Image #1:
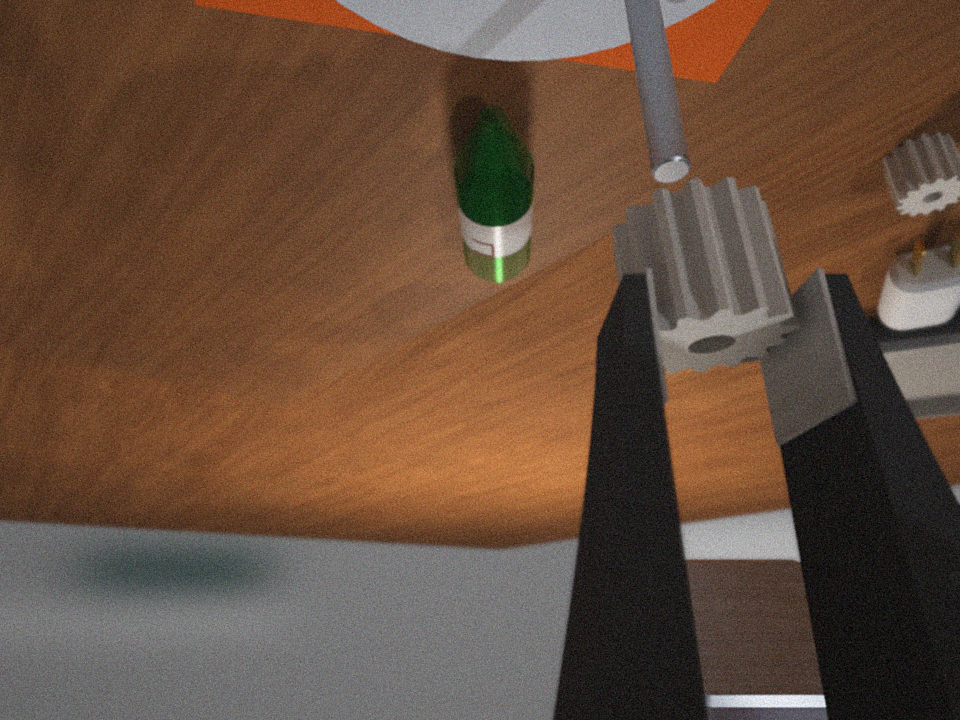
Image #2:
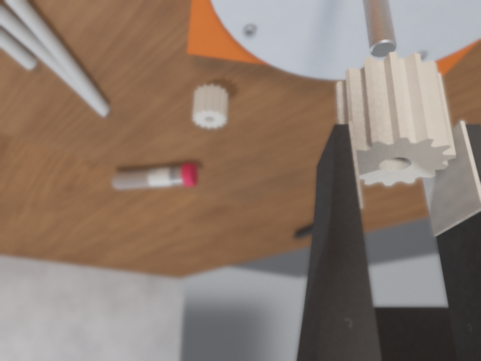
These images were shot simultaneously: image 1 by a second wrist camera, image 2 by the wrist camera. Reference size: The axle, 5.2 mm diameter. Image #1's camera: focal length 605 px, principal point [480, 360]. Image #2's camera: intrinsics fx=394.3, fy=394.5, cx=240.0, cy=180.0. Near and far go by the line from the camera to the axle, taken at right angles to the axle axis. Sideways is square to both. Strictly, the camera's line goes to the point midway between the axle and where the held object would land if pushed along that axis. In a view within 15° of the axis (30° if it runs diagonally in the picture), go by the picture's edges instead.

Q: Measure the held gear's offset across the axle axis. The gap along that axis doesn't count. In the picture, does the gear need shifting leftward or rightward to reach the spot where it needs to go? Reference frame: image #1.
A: It needs shifting leftward.
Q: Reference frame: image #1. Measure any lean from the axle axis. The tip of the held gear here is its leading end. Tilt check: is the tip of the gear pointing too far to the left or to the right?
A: left
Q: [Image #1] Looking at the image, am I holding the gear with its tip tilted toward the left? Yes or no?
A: Yes
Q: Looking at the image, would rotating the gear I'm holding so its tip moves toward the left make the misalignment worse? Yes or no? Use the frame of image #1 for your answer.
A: Yes
